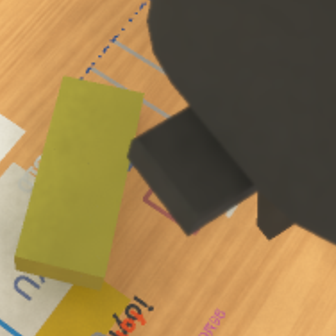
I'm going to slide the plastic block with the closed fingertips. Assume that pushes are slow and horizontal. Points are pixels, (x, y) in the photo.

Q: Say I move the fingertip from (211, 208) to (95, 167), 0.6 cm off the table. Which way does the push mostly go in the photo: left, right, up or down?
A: left

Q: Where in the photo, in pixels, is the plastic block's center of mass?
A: (81, 179)

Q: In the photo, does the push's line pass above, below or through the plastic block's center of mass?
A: Above it

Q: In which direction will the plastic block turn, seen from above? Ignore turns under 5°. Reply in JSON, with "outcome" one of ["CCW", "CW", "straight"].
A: {"outcome": "CCW"}
